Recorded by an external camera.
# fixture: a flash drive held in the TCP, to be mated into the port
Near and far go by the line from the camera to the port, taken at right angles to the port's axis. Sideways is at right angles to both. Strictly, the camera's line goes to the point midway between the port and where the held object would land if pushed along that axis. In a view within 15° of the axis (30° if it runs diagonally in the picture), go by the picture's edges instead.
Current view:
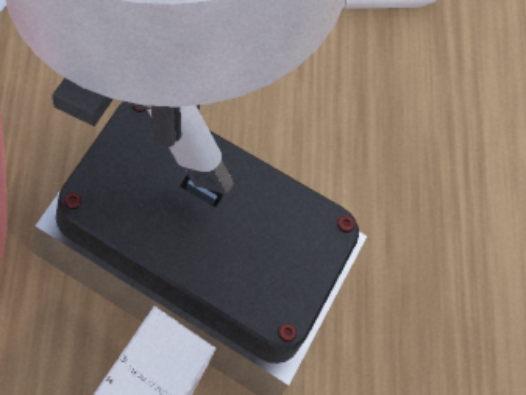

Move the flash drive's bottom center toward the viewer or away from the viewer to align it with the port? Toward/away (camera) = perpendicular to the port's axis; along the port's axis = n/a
Away

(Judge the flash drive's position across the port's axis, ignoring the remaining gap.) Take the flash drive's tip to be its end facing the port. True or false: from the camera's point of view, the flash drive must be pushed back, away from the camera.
True

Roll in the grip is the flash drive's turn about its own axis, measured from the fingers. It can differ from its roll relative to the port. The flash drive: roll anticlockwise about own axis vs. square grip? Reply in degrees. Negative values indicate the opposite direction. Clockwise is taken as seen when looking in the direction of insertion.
0

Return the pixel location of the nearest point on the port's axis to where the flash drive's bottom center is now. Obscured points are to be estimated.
(208, 173)

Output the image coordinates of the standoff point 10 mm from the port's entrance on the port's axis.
(206, 176)

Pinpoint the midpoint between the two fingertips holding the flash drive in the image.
(179, 120)

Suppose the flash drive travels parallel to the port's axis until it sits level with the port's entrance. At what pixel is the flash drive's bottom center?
(207, 202)

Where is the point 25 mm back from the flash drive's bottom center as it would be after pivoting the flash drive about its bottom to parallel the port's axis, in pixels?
(229, 146)

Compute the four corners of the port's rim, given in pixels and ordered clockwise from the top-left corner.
(187, 173), (223, 194), (215, 208), (179, 186)

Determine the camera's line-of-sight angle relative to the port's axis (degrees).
27°

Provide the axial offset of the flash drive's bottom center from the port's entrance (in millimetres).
12.1 mm

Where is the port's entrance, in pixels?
(201, 190)

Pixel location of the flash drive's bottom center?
(214, 184)

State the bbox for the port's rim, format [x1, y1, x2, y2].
[179, 173, 223, 208]

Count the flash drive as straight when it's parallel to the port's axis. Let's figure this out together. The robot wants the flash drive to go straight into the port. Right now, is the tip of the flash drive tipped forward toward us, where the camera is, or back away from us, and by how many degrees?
Forward toward us, 4 degrees.

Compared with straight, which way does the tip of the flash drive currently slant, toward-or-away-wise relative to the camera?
Toward the camera
